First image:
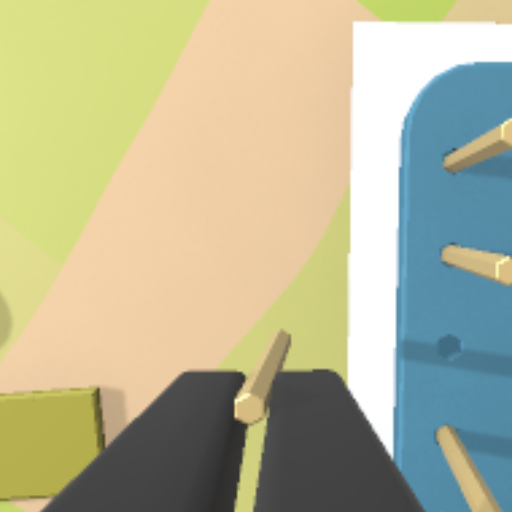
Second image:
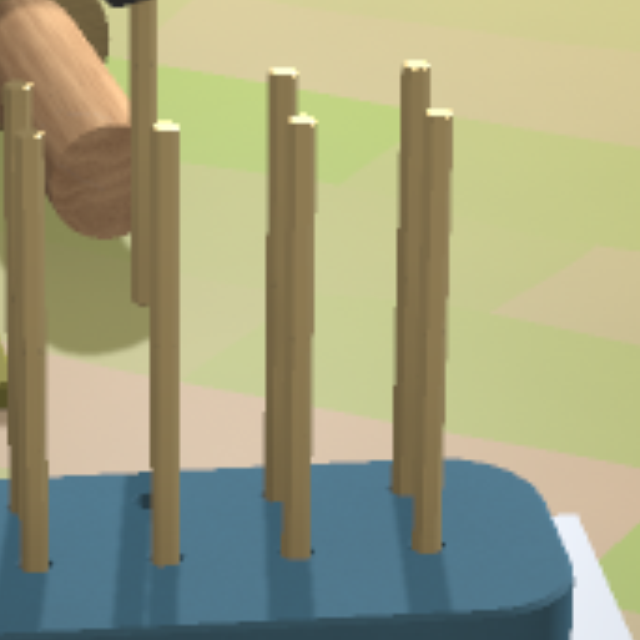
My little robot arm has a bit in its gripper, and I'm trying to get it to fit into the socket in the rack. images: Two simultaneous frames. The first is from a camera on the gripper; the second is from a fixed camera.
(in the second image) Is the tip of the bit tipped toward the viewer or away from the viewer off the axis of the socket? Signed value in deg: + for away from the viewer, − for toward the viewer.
0

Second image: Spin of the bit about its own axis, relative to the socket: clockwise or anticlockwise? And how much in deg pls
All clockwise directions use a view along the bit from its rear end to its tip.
Can't tell exactly from this view: probably between 25° clockwise and 6° anticlockwise. I'd look again from closer, or from another side.

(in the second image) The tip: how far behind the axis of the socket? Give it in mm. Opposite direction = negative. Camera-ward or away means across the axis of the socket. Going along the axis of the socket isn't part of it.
25.3

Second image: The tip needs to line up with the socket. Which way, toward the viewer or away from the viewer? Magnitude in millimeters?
25.3 mm toward
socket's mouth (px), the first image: (449, 347)
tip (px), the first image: (281, 339)
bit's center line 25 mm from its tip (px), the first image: (269, 364)
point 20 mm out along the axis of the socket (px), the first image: (466, 365)
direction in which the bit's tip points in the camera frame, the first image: [0.01, -0.14, 0.99]
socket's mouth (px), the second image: (150, 500)
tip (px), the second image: (144, 301)
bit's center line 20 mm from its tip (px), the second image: (143, 139)
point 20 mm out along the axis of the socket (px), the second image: (150, 335)
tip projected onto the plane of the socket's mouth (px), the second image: (144, 399)
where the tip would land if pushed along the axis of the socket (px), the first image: (285, 330)
